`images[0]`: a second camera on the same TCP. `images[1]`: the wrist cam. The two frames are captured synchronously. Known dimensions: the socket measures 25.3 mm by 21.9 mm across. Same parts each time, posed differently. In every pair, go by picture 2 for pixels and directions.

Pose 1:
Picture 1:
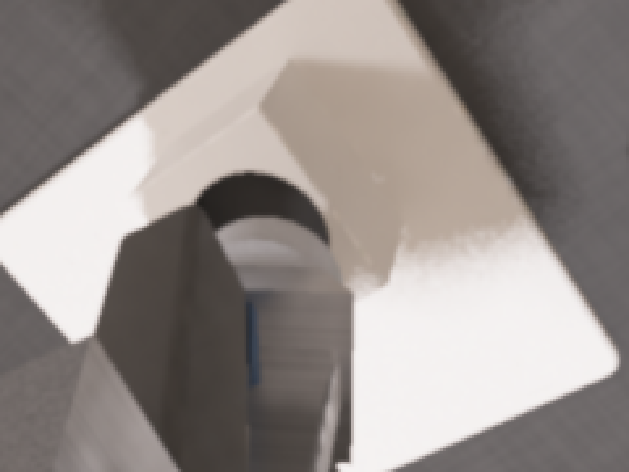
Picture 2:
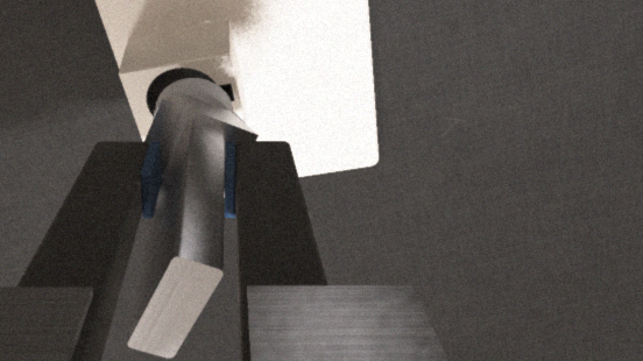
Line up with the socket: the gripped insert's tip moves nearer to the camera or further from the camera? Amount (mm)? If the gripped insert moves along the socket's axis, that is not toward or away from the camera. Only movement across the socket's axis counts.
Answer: further, 2.5 mm
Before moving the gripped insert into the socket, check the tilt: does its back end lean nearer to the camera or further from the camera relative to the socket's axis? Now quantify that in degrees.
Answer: nearer, 4°
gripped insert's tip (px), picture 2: [195, 102]
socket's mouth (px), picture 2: [184, 100]

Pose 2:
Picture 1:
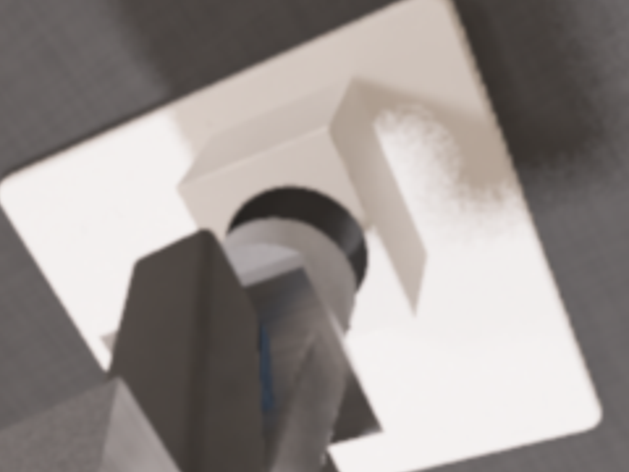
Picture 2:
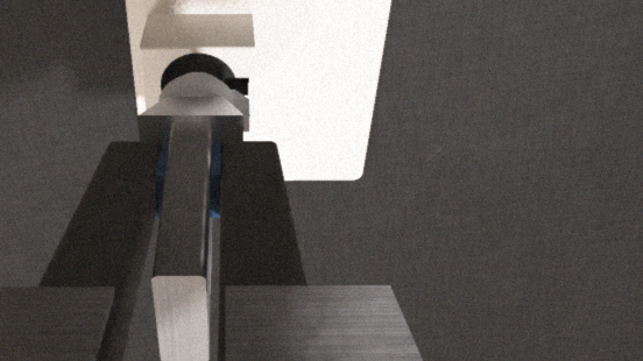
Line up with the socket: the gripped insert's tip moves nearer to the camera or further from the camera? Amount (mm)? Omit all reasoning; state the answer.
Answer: 0.0 mm
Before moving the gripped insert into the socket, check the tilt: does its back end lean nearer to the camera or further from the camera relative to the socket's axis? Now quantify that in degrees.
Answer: 0°
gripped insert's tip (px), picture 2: [198, 96]
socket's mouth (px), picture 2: [198, 86]

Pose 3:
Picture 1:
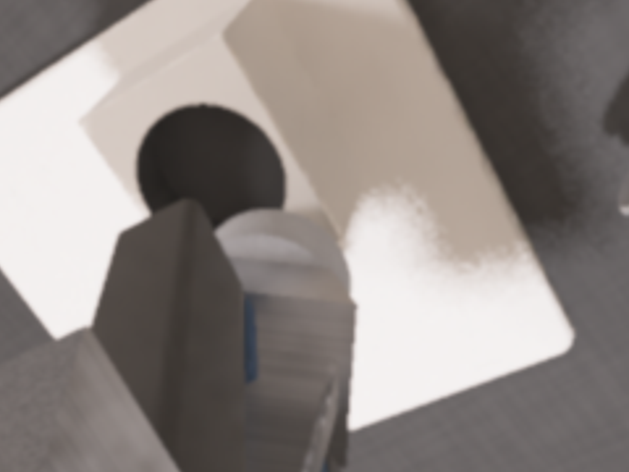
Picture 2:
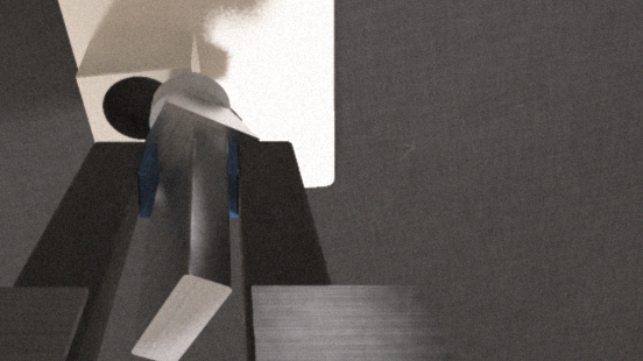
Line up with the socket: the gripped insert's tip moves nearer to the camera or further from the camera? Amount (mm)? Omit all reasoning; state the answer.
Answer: further, 7.3 mm
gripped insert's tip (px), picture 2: [192, 96]
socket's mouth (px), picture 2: [141, 109]

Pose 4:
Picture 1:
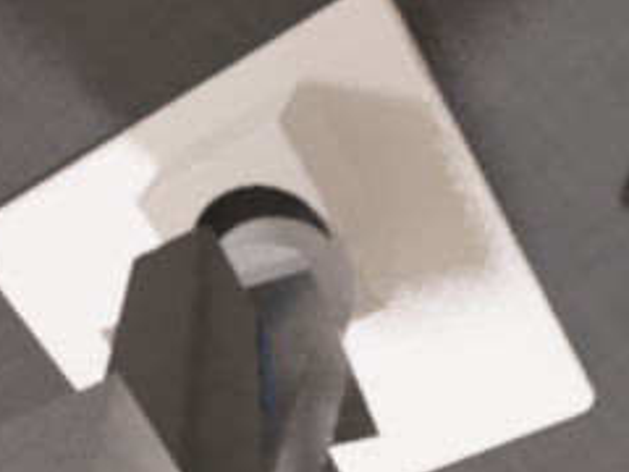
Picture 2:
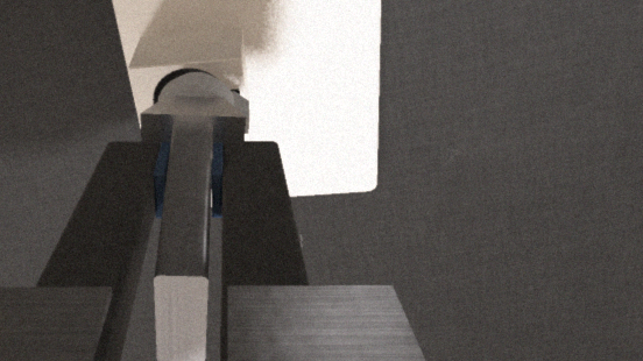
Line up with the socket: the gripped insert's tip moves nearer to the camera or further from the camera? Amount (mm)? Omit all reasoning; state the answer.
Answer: further, 4.3 mm
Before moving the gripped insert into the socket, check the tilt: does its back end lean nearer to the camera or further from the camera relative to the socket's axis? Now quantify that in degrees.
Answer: further, 3°
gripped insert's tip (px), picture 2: [197, 96]
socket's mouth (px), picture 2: [190, 102]

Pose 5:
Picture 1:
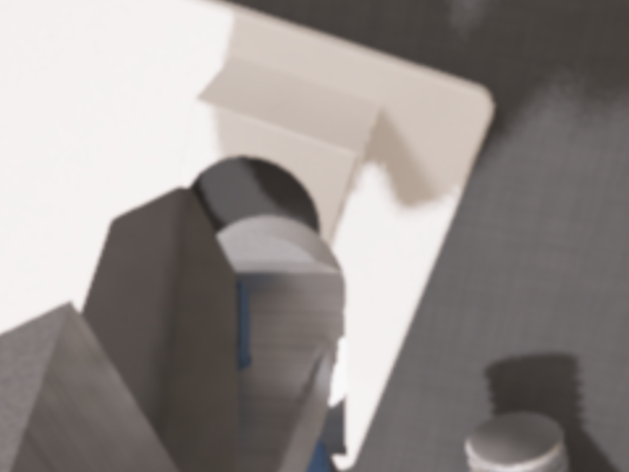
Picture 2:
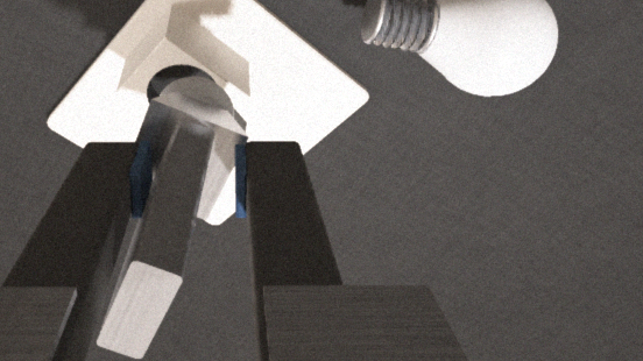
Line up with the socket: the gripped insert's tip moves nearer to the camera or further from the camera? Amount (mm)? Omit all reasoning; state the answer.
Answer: further, 5.8 mm
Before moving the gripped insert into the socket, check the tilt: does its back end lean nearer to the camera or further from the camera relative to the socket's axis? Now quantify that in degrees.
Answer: nearer, 3°
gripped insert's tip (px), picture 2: [198, 101]
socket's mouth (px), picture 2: [183, 95]

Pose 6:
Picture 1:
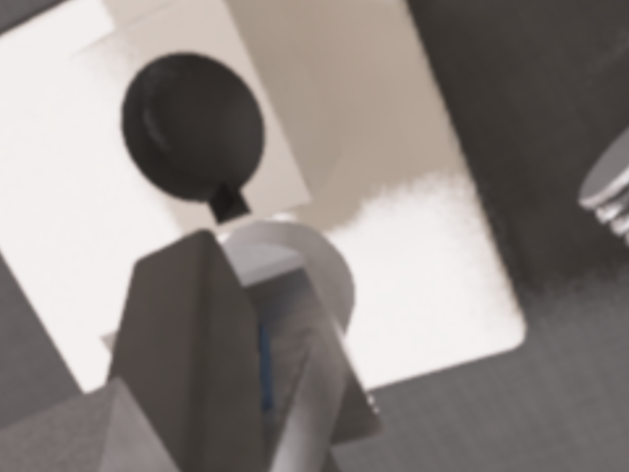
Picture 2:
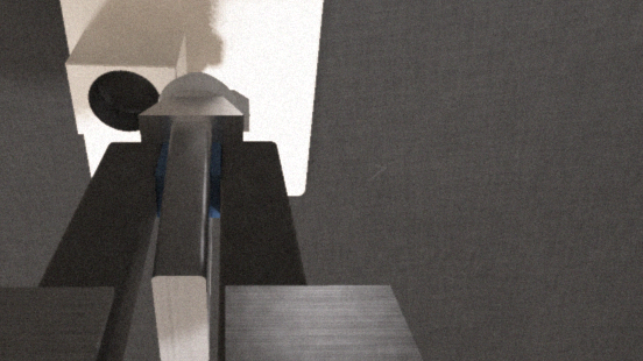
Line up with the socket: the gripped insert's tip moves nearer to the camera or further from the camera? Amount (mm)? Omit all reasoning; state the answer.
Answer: further, 12.9 mm
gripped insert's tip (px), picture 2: [198, 96]
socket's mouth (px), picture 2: [124, 102]
